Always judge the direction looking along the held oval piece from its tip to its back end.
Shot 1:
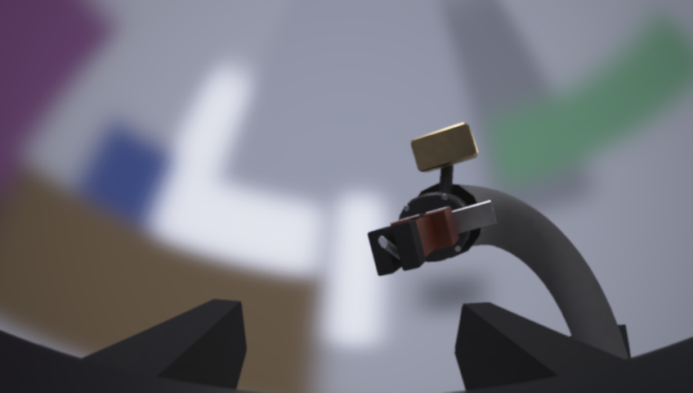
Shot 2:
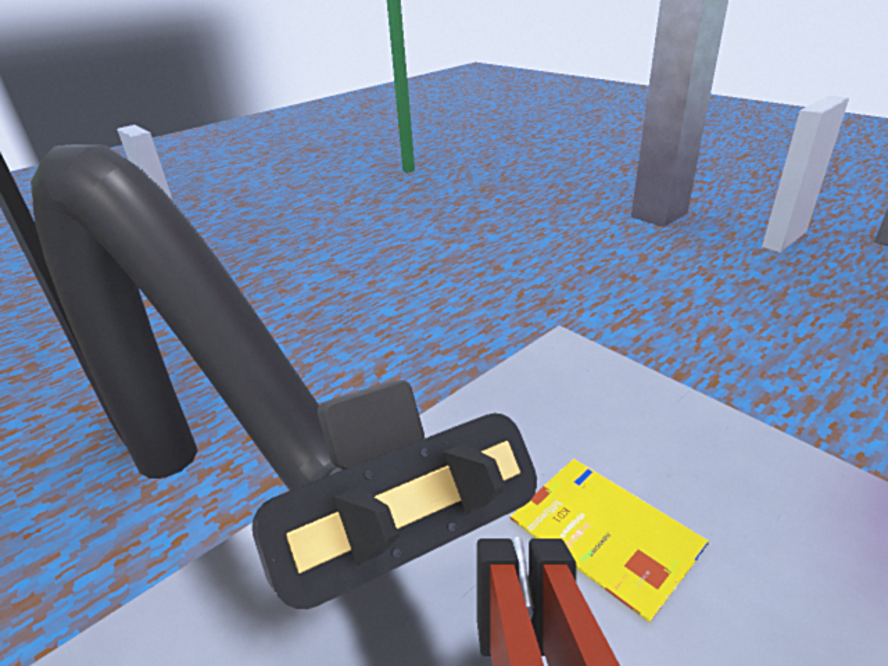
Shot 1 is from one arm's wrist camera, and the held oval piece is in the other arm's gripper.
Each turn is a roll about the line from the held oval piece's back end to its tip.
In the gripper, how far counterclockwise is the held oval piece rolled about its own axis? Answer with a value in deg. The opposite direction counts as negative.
20
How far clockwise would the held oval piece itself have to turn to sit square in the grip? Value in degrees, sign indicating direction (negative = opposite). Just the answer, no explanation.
20
